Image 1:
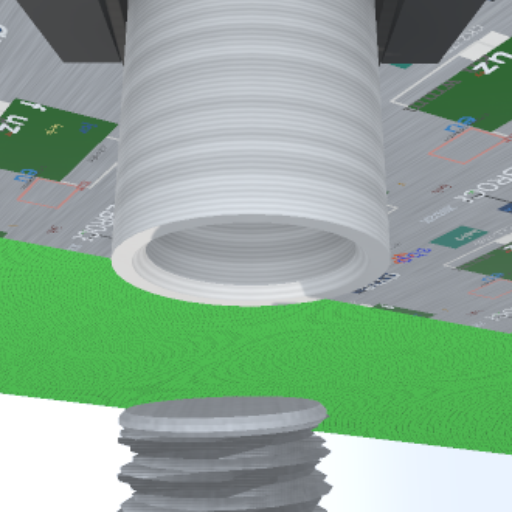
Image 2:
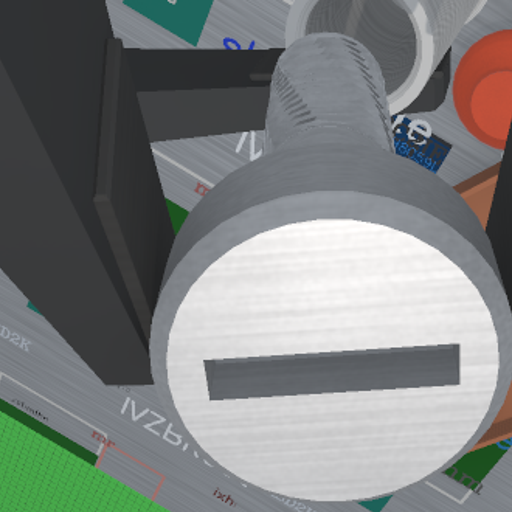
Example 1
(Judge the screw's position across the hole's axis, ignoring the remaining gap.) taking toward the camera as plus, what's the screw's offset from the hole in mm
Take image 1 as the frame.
+1.6 mm

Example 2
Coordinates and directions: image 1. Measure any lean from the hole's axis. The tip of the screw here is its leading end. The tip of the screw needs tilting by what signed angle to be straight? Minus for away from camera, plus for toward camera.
-18°

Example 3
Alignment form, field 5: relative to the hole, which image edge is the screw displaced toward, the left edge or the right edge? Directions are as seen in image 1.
Left edge

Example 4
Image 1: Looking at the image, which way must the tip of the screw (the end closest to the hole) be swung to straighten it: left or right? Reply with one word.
right

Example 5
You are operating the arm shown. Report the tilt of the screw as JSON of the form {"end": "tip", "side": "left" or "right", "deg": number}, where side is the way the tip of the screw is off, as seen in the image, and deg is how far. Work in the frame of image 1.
{"end": "tip", "side": "left", "deg": 2}
